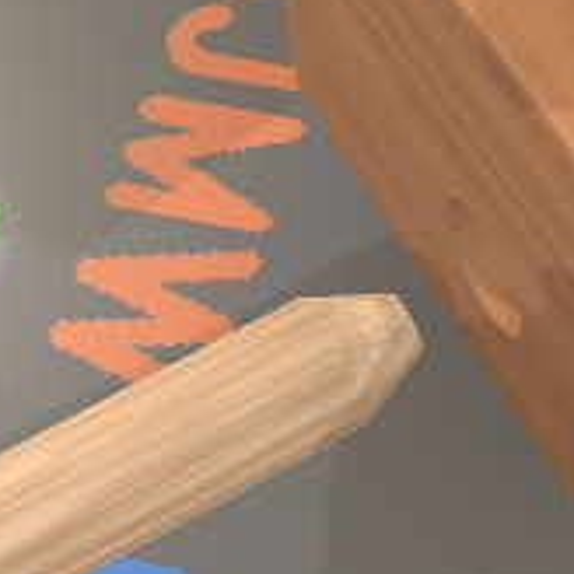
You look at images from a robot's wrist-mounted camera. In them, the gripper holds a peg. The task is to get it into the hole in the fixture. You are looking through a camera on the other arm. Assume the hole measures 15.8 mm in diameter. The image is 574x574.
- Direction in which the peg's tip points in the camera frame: [0.87, -0.47, 0.15]

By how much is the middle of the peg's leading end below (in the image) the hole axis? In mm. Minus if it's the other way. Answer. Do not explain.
1.6

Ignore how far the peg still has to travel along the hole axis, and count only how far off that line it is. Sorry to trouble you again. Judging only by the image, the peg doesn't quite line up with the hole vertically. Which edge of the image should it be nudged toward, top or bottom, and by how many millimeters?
Top, 1.6 mm
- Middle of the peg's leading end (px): (407, 321)
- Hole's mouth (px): (483, 267)

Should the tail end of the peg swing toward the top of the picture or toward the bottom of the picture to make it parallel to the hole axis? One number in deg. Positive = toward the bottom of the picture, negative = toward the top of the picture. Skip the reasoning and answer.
-2

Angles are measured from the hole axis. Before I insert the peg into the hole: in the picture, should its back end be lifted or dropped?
Lifted
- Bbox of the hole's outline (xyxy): [446, 199, 521, 335]
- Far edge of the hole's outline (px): (466, 276)

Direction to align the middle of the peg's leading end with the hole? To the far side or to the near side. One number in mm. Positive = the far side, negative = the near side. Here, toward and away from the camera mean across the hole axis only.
-2.0
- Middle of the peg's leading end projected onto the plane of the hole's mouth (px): (485, 283)
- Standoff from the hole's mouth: 9.5 mm
